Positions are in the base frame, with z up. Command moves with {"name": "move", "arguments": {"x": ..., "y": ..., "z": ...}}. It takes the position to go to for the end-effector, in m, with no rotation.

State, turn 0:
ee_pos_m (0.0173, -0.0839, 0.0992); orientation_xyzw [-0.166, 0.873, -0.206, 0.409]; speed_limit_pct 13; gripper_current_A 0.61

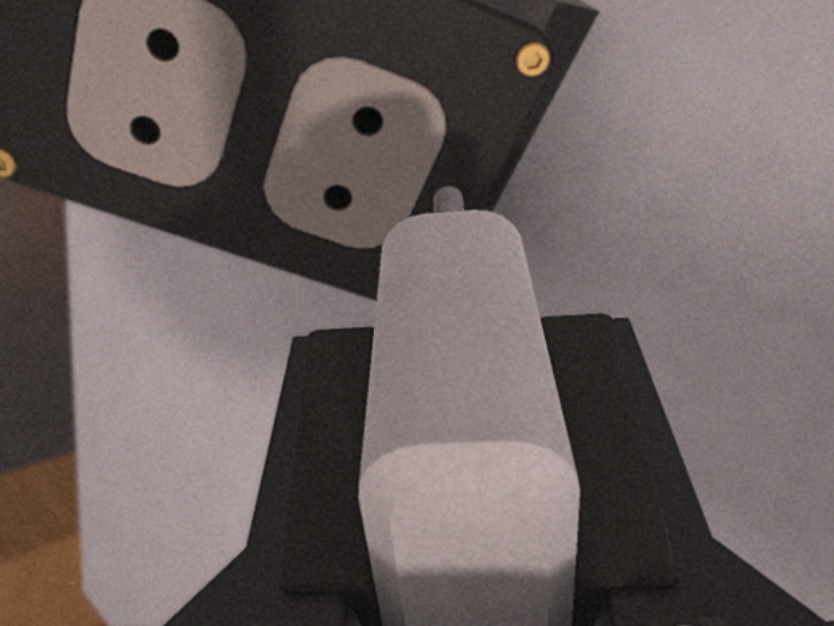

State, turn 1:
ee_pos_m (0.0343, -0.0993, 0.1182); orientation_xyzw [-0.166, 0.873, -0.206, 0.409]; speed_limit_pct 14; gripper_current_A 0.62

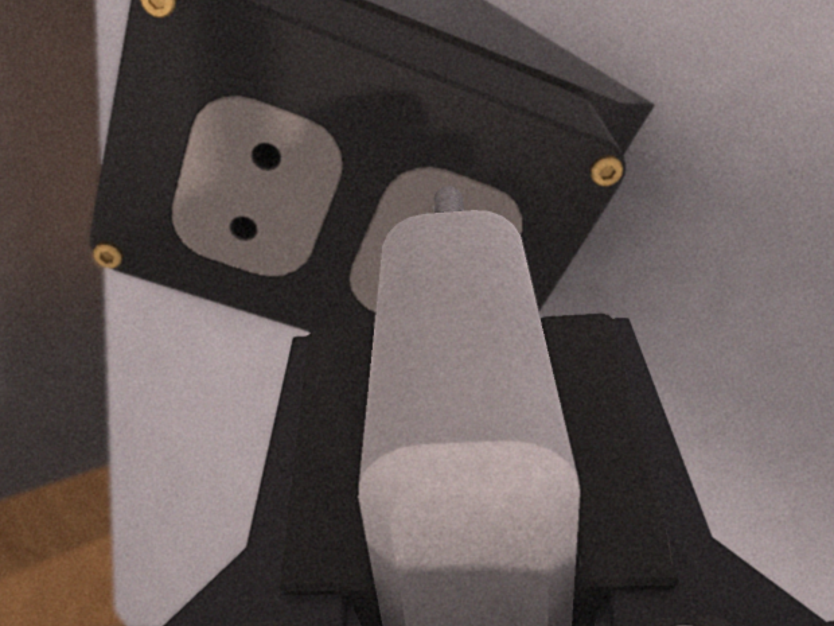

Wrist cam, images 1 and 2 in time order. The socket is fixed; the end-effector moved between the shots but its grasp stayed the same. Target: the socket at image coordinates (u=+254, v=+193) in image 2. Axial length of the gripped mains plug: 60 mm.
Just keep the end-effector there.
{"name": "move", "arguments": {"x": 0.0343, "y": -0.0993, "z": 0.1182}}

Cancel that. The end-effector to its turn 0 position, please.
{"name": "move", "arguments": {"x": 0.0173, "y": -0.0839, "z": 0.0992}}
